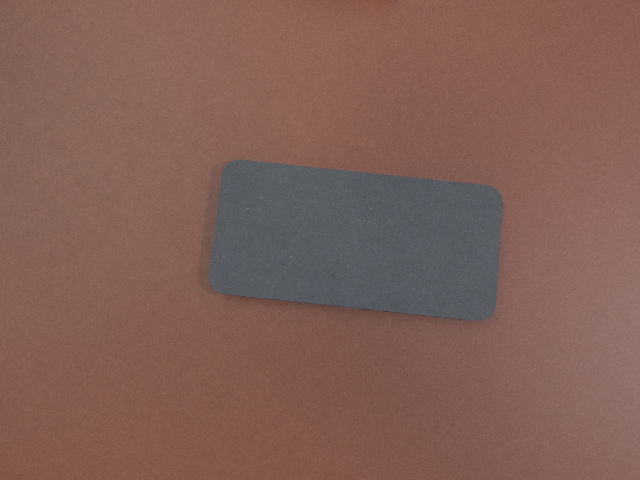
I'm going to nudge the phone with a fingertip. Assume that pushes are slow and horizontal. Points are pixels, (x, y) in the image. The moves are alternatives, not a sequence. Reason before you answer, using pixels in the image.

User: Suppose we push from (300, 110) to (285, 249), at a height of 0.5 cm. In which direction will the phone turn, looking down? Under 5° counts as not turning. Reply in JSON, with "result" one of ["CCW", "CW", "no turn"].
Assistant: Center of mass: (356, 239)
Looking along the push, its line passes 3.8 cm right of the center of mass.
Pushing on the right turns it counterclockwise.
Answer: {"result": "CCW"}

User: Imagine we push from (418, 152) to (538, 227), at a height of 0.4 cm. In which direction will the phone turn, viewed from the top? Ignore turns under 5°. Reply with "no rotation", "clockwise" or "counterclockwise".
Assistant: Center of mass: (356, 239)
Looking along the push, its line passes 5.9 cm left of the center of mass.
Pushing on the left turns it clockwise.
Answer: clockwise
